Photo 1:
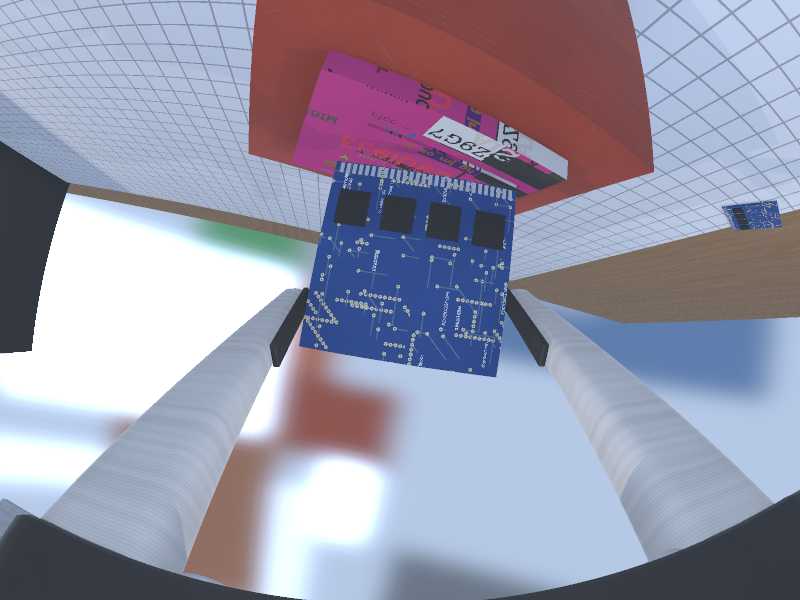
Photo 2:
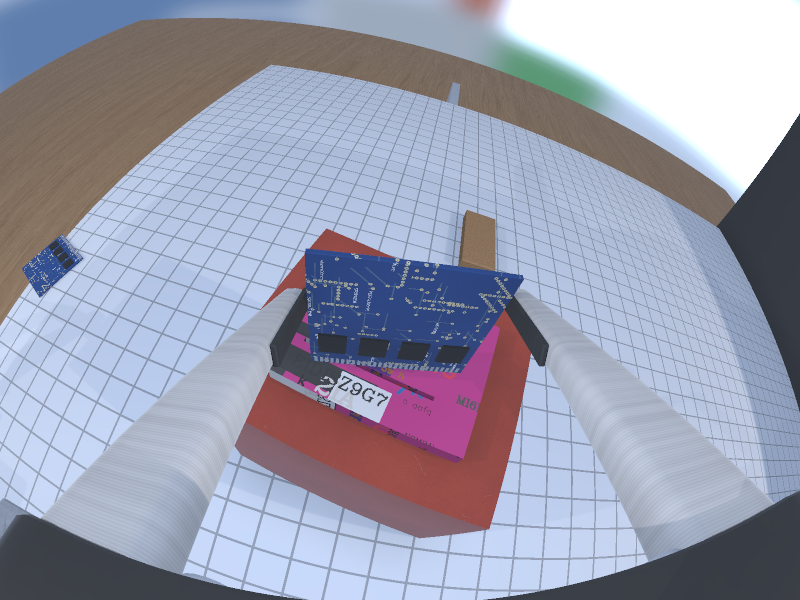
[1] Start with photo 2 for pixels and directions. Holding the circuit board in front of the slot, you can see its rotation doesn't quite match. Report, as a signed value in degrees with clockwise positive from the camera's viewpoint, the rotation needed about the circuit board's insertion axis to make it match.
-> +21 degrees
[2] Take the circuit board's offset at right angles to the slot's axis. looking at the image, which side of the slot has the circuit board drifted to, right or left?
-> right
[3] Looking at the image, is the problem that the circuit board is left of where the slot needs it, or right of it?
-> It's right of it.
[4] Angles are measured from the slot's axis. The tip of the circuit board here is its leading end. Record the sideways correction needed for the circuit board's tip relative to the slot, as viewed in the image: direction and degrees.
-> Left, 2°
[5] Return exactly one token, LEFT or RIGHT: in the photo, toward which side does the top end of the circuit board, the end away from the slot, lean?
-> LEFT
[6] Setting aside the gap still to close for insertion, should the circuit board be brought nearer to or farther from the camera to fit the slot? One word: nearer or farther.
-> farther
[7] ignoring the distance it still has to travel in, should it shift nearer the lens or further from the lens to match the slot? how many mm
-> further from the lens, 0.9 mm
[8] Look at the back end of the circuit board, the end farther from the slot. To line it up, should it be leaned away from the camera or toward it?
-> Away
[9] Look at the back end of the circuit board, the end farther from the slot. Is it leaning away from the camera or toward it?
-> Toward it
